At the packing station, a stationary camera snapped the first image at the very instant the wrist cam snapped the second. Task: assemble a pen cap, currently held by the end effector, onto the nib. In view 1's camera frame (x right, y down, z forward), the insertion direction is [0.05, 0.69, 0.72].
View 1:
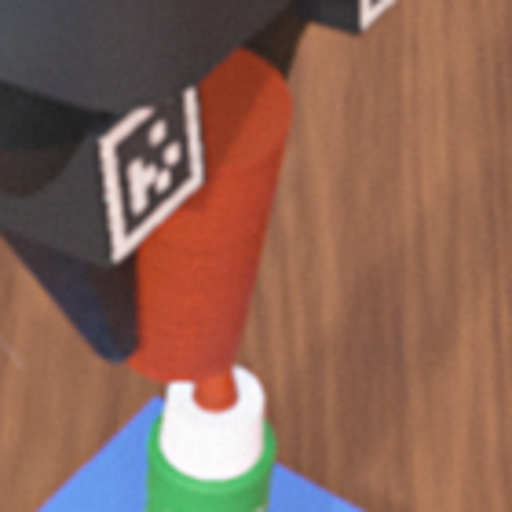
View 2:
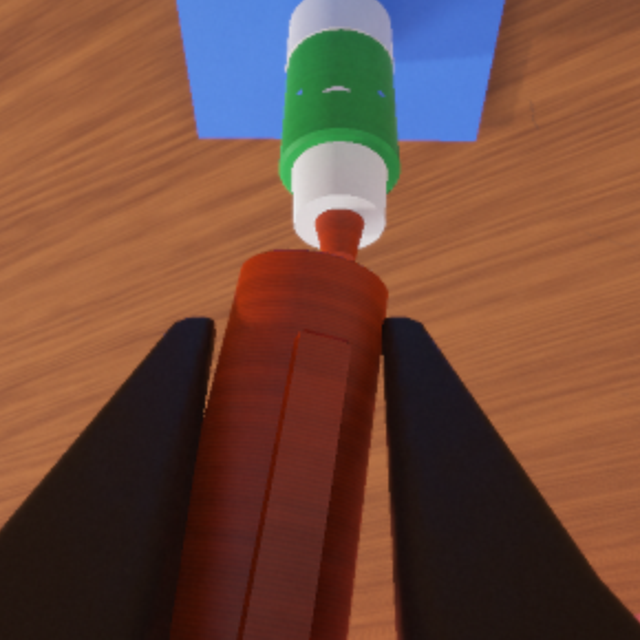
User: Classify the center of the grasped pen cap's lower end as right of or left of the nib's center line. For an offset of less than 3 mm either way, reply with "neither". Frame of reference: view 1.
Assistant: Left
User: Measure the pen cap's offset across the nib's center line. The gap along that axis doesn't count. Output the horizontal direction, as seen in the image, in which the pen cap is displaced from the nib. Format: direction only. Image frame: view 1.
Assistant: left
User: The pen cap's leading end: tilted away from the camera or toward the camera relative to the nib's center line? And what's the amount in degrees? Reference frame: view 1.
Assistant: Away, 12.2 degrees
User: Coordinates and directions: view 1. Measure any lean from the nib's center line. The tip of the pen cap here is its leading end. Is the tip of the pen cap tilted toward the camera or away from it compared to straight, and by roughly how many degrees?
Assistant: Away from the camera, 12.2°
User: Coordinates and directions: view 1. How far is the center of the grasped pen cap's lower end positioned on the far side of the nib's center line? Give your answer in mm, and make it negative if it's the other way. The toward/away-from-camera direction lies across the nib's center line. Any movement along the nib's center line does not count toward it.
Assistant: 0.1
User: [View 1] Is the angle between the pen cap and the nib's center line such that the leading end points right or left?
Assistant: Left
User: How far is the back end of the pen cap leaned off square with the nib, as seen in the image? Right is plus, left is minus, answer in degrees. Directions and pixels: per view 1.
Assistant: 3.5°
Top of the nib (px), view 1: (217, 365)
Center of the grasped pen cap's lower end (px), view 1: (176, 327)
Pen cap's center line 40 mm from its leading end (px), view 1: (209, 135)
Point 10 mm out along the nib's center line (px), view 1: (222, 309)
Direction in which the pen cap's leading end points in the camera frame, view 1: [0.02, 0.52, 0.85]
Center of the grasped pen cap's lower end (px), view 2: (314, 282)
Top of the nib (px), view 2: (339, 261)
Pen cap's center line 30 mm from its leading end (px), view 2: (256, 600)
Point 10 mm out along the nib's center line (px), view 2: (339, 335)
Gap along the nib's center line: 6.2 mm
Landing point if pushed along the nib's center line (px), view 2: (316, 237)
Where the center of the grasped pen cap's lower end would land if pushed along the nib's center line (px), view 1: (174, 361)
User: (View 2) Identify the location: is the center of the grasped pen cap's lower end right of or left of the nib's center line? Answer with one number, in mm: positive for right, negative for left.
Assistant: -2.9
